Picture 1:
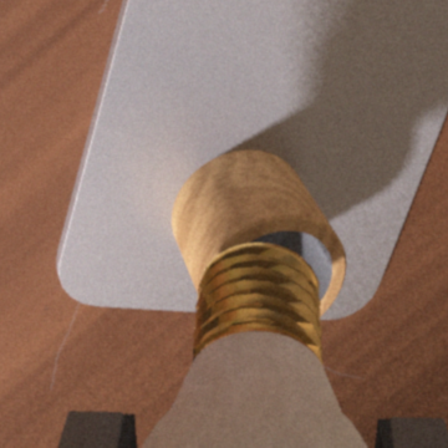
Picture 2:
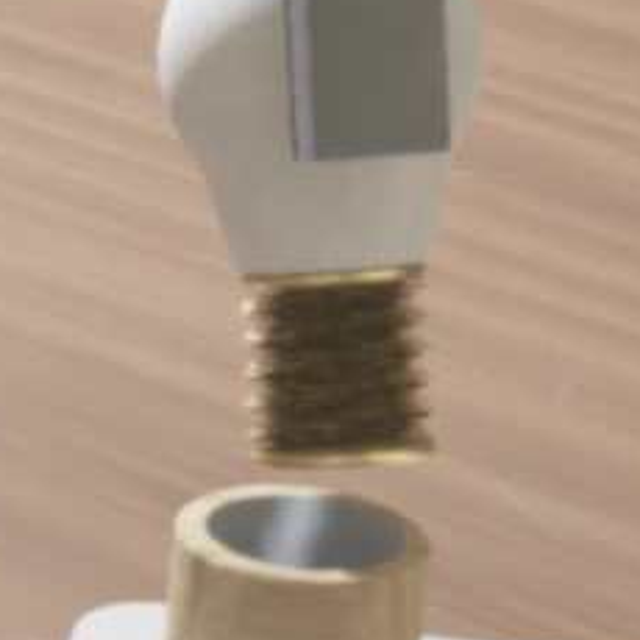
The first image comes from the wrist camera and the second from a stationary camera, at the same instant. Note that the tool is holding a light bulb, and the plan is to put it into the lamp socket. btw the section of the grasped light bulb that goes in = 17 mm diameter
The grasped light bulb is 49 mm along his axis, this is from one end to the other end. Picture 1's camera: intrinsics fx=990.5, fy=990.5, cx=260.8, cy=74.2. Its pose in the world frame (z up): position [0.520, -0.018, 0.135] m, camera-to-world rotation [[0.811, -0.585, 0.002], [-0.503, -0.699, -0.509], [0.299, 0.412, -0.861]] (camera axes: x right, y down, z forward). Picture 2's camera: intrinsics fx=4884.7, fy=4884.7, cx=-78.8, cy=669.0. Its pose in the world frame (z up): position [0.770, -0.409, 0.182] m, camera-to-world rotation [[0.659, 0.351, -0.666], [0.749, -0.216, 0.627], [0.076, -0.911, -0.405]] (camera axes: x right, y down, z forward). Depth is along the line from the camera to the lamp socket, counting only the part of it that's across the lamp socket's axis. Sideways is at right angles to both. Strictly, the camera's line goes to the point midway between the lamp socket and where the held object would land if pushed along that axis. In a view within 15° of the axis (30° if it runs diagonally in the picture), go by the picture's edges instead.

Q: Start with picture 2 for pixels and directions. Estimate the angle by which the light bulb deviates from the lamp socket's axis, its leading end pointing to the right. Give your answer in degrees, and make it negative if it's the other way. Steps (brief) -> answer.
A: Leading end at (343, 459)
20 mm back along its center line: (330, 231)
If it were straight, that would be at (369, 244)
The difference has a component of 40.5 px to the left
At about 11.57 px/mm, that's 40.5 / 11.57 = 3.5 mm
Its rear end leans asin(3.5 / 20) = 10° that way, so its leading end points to the right
Final answer: +10

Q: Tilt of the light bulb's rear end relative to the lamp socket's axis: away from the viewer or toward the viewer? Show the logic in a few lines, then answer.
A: If it were straight, the light bulb would be seen about 69° from end-on
It's seen about 85° from end-on
Its rear end leans 85 - 69 = 16° away from the viewer, so its leading end points toward the viewer
Final answer: away

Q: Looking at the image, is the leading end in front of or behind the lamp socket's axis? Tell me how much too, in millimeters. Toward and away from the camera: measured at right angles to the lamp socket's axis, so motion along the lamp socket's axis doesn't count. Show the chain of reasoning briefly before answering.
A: Picture 2: leading end at (343, 459), lamp socket at (304, 532)
Picture 1: leading end at (258, 285), lamp socket at (276, 281)
Let g be the gap along the axis, d the offset away from picture 2's camera, and s the offset to the right in picture 2
s ≈ 2.7 mm
In picture 2 it looks 6.7 mm out along the axis: 0.93 g + 0.37 d = 6.7
In picture 1 it looks -2.4 mm across the axis (right is positive): -0.78 d + 0.63 s = -2.4
Solving: g = 5.1 mm, d = 5.3 mm
Final answer: 5.3 mm behind

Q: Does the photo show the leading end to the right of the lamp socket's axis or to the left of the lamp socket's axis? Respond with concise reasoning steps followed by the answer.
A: Leading end at (343, 459), lamp socket at (304, 532)
Gap along the axis ≈ 5.2 mm
Pushed straight in, it lands at (337, 514)
Its miss has a component of 30.6 px to the right
Scale that way ≈ 11.43 px/mm
Offset = 30.6 / 11.43 = 2.7 mm
Final answer: right
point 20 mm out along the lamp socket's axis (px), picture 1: (324, 373)
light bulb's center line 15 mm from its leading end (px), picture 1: (257, 368)
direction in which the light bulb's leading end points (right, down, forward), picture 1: [0.01, -0.51, 0.86]
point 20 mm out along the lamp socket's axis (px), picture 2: (329, 316)
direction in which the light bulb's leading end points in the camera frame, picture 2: [0.07, 0.99, 0.12]
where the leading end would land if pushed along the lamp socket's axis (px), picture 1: (248, 264)

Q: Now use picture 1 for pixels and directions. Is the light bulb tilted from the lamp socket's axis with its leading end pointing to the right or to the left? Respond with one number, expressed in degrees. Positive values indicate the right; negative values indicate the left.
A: +19
